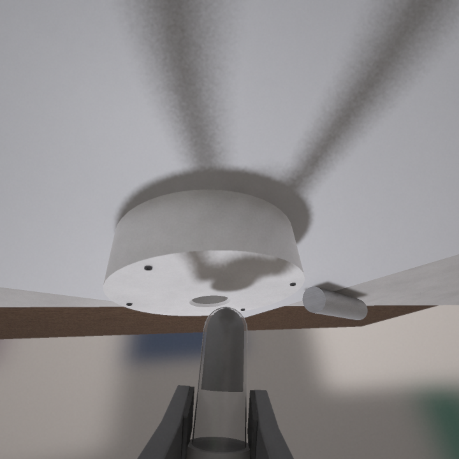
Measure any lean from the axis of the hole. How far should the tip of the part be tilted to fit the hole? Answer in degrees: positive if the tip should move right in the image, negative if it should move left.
-7°

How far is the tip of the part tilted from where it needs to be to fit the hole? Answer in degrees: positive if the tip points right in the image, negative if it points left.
+7°

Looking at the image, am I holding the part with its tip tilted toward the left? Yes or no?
No

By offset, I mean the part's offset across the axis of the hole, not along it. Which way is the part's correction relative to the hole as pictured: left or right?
Left

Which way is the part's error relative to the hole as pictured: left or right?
Right

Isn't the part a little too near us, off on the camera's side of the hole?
Yes

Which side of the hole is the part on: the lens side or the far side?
the lens side
